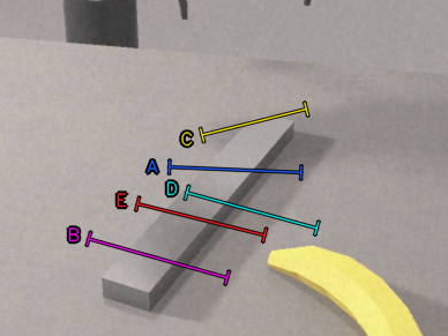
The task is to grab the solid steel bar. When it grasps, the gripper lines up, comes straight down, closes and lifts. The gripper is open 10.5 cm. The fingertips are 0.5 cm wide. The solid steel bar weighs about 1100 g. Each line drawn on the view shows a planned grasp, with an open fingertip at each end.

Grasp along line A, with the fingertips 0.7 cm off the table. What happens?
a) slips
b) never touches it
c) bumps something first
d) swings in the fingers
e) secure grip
d
